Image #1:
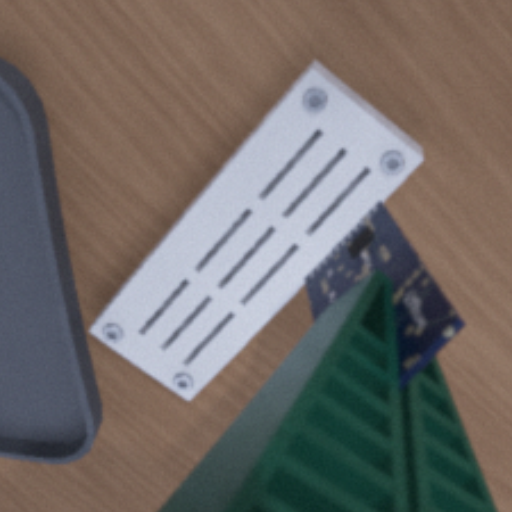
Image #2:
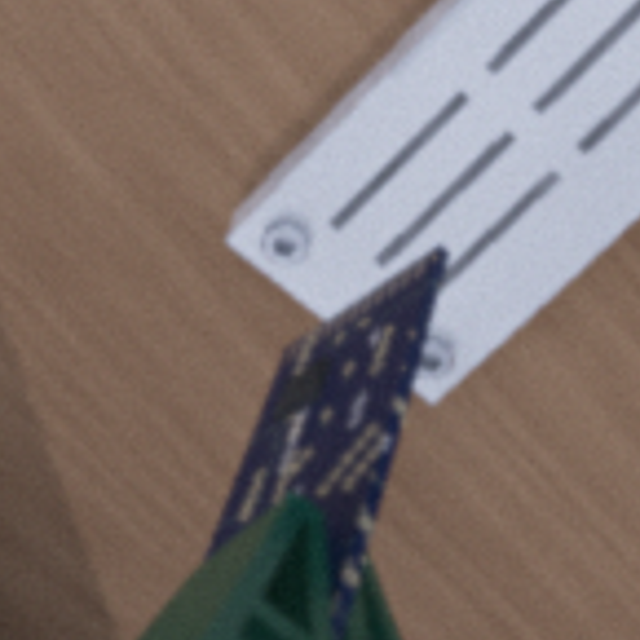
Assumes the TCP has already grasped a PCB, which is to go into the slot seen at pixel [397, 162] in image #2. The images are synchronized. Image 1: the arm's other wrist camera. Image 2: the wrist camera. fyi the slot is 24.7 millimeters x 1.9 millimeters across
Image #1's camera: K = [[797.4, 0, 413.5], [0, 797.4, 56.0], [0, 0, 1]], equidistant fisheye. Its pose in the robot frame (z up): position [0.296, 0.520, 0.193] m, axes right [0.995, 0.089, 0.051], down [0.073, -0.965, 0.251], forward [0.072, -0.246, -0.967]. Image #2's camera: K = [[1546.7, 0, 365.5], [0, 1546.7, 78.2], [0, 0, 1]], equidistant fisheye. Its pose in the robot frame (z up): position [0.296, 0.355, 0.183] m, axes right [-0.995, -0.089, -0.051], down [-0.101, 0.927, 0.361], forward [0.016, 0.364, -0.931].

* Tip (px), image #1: (343, 241)
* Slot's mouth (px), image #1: (337, 202)
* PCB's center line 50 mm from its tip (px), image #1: (382, 334)
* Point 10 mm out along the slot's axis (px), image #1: (336, 219)
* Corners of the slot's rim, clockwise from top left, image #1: (366, 166), (372, 170), (310, 236), (304, 232)
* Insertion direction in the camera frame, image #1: [-0.05, -0.25, 0.97]
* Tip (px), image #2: (365, 301)
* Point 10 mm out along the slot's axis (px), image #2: (395, 197)
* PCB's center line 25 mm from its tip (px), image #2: (311, 462)
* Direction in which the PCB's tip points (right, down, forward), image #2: [0.21, -0.51, 0.84]
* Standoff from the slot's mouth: 29 mm
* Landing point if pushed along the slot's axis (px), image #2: (376, 189)
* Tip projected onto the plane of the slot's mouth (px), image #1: (347, 189)
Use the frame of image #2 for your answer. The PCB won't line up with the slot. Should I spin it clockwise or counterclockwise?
Spin it 4° counterclockwise.
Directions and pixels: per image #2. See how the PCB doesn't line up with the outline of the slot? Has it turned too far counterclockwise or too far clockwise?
clockwise
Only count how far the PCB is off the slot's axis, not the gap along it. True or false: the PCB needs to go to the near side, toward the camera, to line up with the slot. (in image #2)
True
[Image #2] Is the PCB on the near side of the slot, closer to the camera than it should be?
No
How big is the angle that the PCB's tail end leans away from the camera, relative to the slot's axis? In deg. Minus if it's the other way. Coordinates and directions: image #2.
11
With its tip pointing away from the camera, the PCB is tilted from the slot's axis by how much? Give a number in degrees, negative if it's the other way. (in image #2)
-11
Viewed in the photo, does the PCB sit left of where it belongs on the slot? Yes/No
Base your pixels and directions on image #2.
Yes
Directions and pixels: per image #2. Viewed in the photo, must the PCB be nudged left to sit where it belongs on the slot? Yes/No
No
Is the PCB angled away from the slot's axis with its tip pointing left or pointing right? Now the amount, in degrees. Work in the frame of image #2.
Right, 8°
